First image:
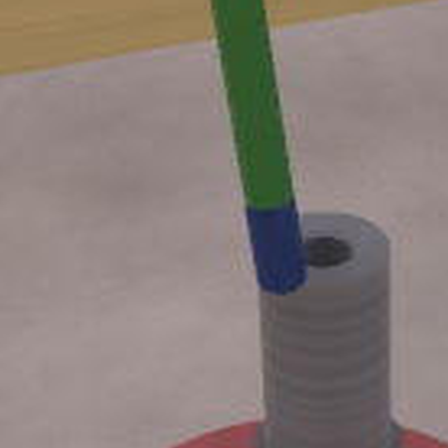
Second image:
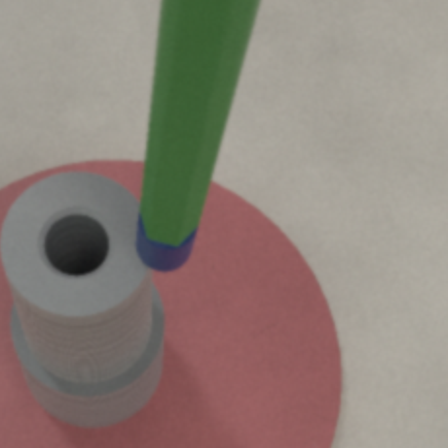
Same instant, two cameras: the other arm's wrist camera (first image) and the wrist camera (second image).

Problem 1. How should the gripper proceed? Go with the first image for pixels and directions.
Swing the held pencil's tail end 6 deg right, pivoting on its leading end. Shift the held pencil 6.0 mm right and 9.6 mm farther from the camera. Then push it straight in.
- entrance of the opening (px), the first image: (323, 248)
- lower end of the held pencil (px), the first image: (283, 284)
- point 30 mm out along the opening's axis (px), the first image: (318, 63)
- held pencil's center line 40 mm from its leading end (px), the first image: (241, 28)
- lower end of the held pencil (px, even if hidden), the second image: (163, 246)
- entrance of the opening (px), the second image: (76, 243)
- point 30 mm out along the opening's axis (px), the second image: (63, 150)
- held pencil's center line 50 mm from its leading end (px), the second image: (187, 120)
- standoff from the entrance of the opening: 0.4 mm
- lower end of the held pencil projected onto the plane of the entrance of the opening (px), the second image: (163, 247)
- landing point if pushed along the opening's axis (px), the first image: (283, 286)
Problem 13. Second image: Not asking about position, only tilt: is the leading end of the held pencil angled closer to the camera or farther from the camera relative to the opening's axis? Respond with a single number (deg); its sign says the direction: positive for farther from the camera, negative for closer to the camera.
+6
